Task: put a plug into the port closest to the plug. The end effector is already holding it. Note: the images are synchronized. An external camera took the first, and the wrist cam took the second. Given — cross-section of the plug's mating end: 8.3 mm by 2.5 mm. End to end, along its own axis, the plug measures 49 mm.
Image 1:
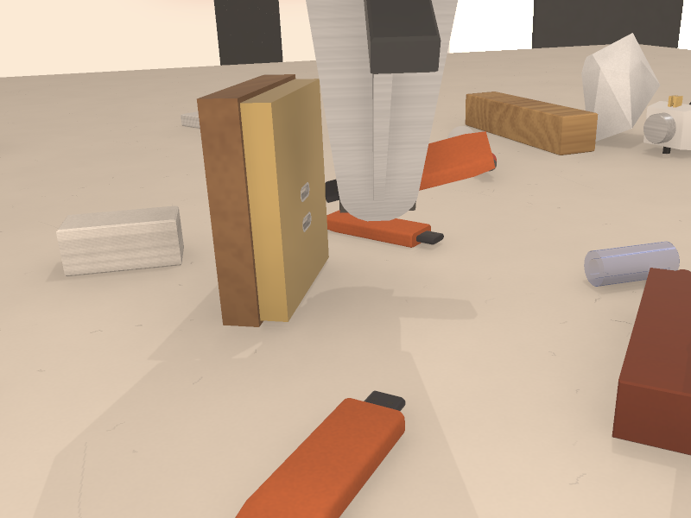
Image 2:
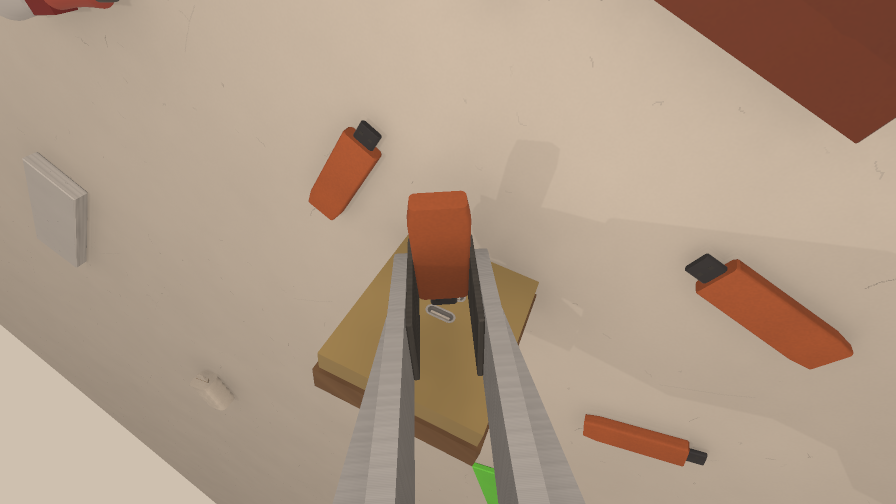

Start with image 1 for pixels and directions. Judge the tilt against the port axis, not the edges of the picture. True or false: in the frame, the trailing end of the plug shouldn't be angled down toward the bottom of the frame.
False
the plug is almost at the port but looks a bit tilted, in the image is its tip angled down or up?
its tip is angled down.
